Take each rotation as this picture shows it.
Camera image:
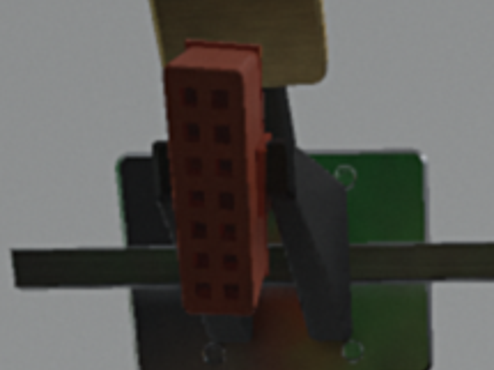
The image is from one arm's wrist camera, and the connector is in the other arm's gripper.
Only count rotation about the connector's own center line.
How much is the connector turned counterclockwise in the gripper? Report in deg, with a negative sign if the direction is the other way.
-4
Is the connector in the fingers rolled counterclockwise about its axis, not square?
no
